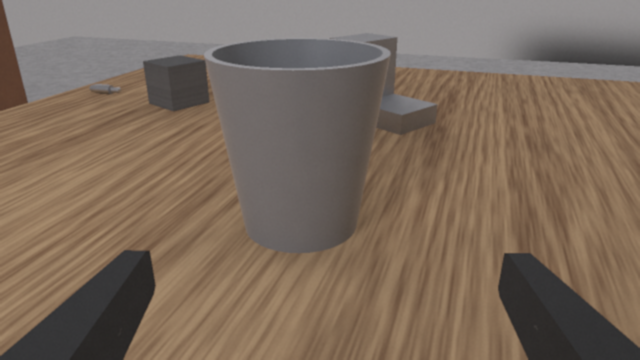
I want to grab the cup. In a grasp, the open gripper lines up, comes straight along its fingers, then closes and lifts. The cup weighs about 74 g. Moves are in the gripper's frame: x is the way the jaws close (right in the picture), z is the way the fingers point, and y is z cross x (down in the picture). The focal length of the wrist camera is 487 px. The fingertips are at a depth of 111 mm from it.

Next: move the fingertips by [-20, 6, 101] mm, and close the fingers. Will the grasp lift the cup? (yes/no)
no

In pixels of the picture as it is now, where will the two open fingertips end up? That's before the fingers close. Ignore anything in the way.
[186, 141] and [373, 142]
